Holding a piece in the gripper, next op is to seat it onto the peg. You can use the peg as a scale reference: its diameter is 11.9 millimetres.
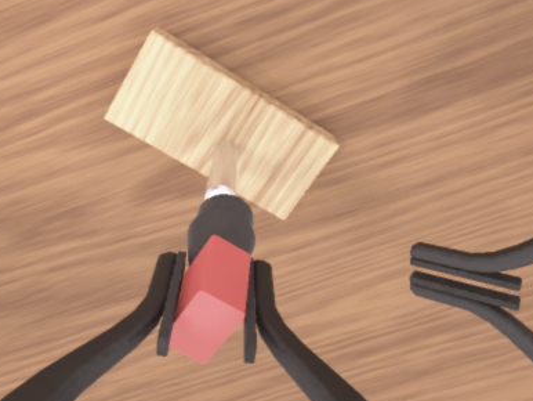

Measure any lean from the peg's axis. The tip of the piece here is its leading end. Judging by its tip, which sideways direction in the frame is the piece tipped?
Right

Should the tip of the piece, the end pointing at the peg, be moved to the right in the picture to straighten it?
No

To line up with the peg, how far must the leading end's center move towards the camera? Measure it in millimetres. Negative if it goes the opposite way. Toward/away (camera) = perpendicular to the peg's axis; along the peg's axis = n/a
-6.3

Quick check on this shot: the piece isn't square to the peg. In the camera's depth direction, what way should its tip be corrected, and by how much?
Away from the camera, 4°

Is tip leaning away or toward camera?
toward

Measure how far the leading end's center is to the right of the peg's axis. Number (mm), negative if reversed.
+2.4

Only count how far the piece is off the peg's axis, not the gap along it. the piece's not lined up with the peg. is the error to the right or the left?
to the right

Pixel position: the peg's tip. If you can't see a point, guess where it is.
(220,200)

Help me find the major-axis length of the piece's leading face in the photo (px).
56 px

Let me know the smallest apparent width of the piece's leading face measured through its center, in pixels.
48 px

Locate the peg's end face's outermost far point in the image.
(219,211)

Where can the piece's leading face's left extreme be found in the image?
(197,214)

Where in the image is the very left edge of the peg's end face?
(207,199)

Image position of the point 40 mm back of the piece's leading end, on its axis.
(206,309)

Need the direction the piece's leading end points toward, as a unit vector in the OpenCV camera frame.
[0.08, -0.37, 0.93]

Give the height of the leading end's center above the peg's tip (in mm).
23.8 mm

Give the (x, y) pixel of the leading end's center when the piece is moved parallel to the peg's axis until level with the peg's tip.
(227,186)

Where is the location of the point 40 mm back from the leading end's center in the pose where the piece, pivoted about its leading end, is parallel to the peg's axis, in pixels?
(219,302)

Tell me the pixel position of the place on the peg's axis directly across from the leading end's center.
(216,234)
